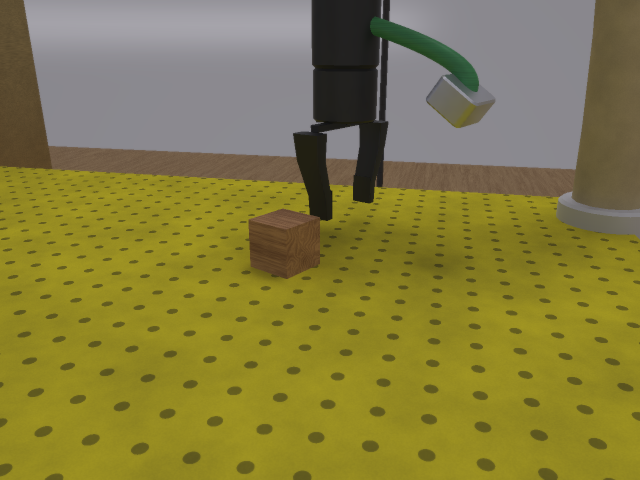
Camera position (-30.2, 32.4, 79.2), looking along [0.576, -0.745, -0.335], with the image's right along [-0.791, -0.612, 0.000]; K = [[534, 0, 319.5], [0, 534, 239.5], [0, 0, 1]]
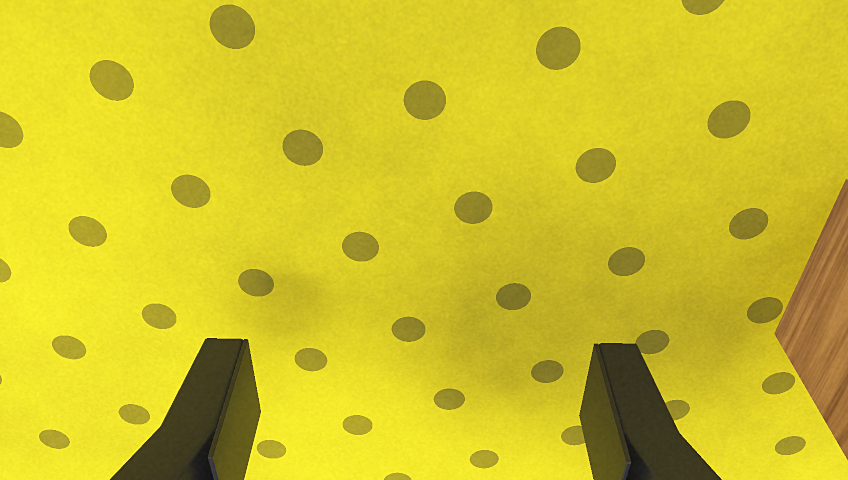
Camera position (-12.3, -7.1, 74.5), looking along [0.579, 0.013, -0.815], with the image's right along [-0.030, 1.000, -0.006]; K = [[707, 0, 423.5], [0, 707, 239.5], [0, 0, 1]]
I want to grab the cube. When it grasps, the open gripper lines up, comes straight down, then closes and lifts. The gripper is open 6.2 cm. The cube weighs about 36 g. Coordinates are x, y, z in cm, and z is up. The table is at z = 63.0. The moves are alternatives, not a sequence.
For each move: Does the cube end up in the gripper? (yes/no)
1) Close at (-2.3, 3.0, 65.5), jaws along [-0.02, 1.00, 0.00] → yes
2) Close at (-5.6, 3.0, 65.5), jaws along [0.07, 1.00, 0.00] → yes
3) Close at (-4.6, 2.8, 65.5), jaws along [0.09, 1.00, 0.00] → yes
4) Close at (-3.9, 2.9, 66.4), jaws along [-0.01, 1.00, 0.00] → yes
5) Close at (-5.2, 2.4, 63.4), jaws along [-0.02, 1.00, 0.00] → yes
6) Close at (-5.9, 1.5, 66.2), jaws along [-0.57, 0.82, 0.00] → no
